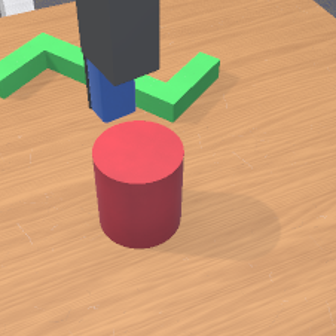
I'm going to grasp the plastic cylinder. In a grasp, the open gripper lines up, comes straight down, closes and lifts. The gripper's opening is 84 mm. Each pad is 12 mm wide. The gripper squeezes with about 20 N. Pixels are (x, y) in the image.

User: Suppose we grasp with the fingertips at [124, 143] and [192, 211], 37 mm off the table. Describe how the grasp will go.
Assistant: It's held firmly, and lifts cleanly.
